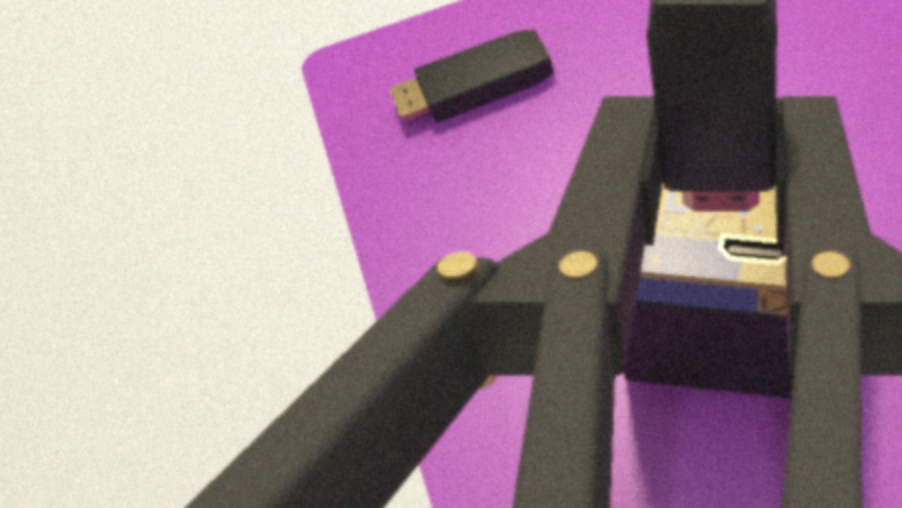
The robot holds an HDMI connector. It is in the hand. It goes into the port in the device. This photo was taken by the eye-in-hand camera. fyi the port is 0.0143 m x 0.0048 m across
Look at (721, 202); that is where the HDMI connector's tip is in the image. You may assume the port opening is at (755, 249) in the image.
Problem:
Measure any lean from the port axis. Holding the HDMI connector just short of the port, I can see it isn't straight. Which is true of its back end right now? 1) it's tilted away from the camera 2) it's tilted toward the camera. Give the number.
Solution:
1
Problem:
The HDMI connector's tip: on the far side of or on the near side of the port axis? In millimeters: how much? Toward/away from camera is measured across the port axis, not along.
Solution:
near side, 9.8 mm
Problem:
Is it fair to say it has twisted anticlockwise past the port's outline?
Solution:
Yes
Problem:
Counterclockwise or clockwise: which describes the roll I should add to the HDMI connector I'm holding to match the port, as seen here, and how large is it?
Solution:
Clockwise, 6.5°.
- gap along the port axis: 32.8 mm
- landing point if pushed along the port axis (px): (726, 292)
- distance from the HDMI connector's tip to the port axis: 11.7 mm
